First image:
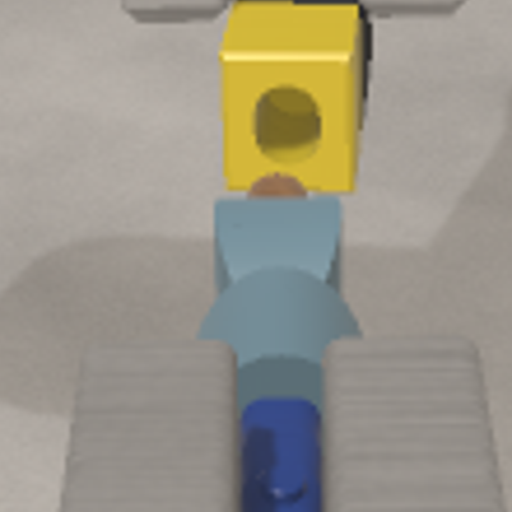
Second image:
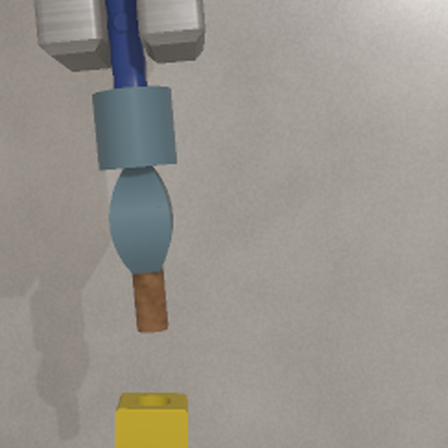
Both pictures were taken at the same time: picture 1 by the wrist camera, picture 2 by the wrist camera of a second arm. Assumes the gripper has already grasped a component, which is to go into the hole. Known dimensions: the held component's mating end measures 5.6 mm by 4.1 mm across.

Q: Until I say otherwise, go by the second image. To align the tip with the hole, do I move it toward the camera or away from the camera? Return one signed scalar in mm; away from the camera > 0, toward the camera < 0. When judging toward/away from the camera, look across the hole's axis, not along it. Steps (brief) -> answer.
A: The second image: tip at (153, 329), hole at (153, 400)
The first image: tip at (277, 210), hole at (287, 125)
Let g be the gap along the axis, d the offset away from the second image's camera, and s the offset to the right in the second image
s ≈ -0.1 mm
In the second image it looks 9.3 mm out along the axis: 0.98 g + 0.22 d = 9.3
In the first image it looks 5.5 mm out along the axis: 0.45 g + 0.87 d + 0.2 s = 5.5
Solving: g = 9.1 mm, d = 1.6 mm
So: -1.6
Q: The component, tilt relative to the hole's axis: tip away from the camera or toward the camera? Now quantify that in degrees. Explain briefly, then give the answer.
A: If it were straight, the component would be seen about 82° from end-on
It's seen about 80° from end-on
Its tail end leans 82 - 80 = 2° toward the camera, so its tip points away from the camera
So: Away, 2°
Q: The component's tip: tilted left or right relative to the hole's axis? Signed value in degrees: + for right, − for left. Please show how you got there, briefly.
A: Tip at (153, 329)
30 mm back along its center line: (132, 100)
If it were straight, that would be at (154, 99)
The difference has a component of 22.5 px left
At about 7.72 px/mm, that's 22.5 / 7.72 = 2.9 mm
Its tail end leans asin(2.9 / 30) = 6° that way, so its tip points right
So: 6
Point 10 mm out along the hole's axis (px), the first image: (274, 194)
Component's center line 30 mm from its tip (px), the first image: (281, 464)
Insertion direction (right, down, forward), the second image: [-0.01, 1.00, 0.06]
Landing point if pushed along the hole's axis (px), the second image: (152, 398)
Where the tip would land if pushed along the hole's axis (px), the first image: (289, 145)
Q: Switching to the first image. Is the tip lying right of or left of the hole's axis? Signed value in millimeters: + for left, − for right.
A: -0.4
